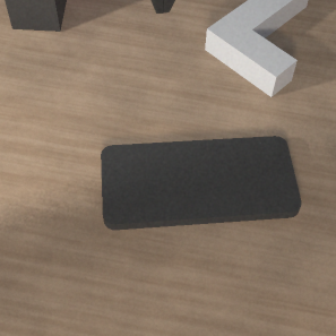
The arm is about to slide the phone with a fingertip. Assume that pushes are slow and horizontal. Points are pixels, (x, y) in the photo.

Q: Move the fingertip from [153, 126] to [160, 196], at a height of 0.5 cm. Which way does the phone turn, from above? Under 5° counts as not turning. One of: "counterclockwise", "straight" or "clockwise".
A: counterclockwise
